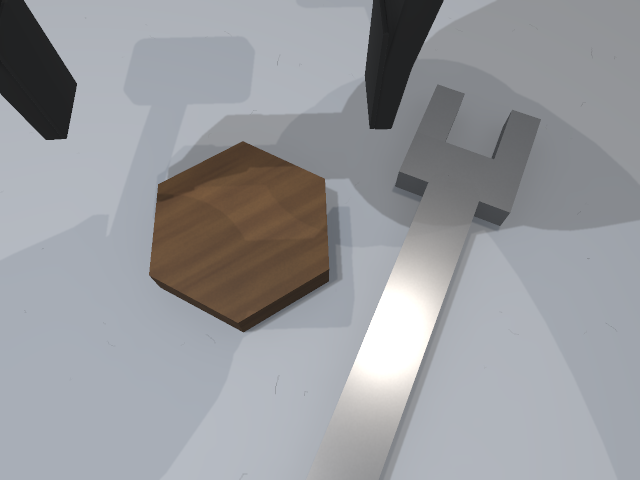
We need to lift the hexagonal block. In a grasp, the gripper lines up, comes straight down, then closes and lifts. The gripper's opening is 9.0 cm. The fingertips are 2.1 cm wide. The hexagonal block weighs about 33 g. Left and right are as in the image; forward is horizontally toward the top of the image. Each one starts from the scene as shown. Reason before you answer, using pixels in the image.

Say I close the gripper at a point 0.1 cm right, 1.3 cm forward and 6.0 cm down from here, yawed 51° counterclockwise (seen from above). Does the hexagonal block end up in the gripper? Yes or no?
Open fingertips: (177, 250) and (314, 102)
Their height above the table: 0.5 cm
Way in: a finger hits the hexagonal block at (153, 229).
Answer: No

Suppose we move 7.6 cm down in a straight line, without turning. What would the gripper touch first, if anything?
Path of the gripper's tip: (220, 106) to (251, 216)
Height above the table: 6.5 cm to -1.2 cm
After 6.6 cm, a finger hits the table at (140, 187).
Answer: The table

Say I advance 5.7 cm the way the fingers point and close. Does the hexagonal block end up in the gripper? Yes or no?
Open fingertips: (134, 199) and (355, 191)
Their height above the table: 0.8 cm
Way in: clear.
The fingers overlap it by 0.7 cm from their tips.
Width at the pads: 6.5 cm
Once gripped, the pads press on it head-on.
Weight: about 33 g
Center of mass: (243, 232), 1.7 cm horizontally from the middle of where it's gripped
The pads can hold that.
Answer: Yes
